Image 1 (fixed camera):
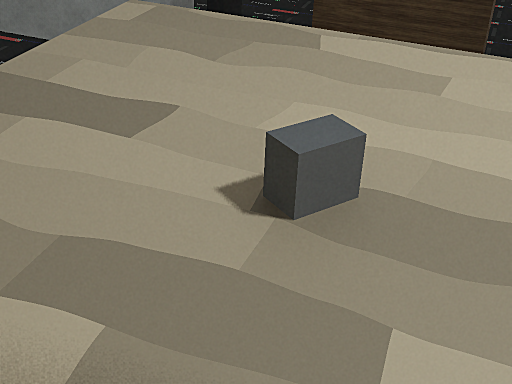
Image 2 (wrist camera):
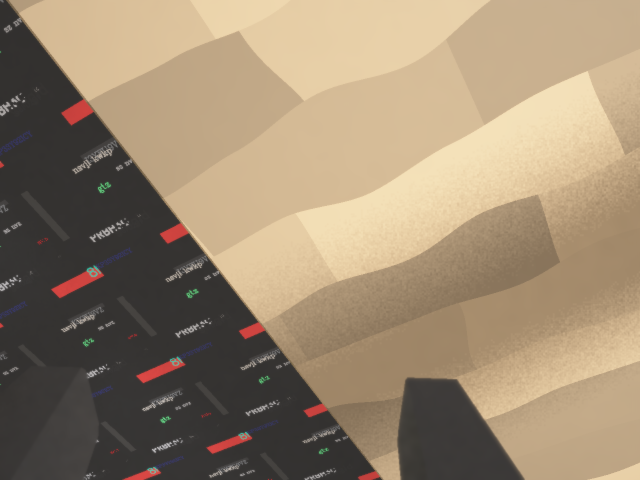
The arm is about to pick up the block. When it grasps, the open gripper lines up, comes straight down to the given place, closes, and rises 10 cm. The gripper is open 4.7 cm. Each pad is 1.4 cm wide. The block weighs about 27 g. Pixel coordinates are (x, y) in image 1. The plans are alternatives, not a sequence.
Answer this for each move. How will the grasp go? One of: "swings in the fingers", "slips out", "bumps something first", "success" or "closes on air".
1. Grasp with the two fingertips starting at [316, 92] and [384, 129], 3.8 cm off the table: closes on air
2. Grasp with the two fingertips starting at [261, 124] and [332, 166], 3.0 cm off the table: success
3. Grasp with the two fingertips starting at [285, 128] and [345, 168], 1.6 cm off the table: bumps something first
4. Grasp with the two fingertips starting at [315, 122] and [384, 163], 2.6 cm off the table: success
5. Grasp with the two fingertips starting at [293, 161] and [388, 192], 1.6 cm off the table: bumps something first
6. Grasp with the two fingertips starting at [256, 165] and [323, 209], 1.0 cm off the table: success
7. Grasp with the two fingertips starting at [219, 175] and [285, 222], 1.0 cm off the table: closes on air
